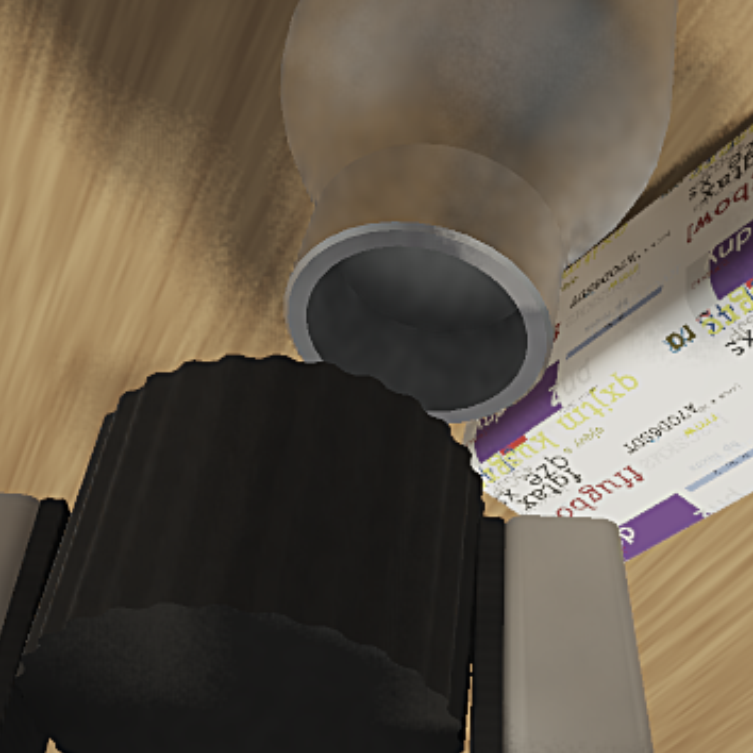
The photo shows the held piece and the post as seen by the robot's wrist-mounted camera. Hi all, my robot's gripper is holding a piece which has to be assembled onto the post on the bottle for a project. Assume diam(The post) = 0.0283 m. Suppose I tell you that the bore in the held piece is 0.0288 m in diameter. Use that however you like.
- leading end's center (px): [291, 488]
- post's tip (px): [416, 333]
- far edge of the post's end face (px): [390, 417]
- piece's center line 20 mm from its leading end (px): [245, 704]
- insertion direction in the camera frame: [0.15, -0.71, 0.69]
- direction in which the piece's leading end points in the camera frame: [0.09, -0.74, 0.67]

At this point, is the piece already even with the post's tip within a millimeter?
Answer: no
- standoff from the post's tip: 29.6 mm
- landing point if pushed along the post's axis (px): [360, 261]

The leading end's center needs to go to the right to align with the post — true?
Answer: yes

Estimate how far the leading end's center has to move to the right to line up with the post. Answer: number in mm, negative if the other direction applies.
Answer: 7.3

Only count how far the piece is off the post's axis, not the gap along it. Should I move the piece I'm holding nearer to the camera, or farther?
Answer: I should move it farther.

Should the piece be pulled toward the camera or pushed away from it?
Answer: pushed

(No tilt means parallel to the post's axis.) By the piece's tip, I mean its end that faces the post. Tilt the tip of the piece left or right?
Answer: Right
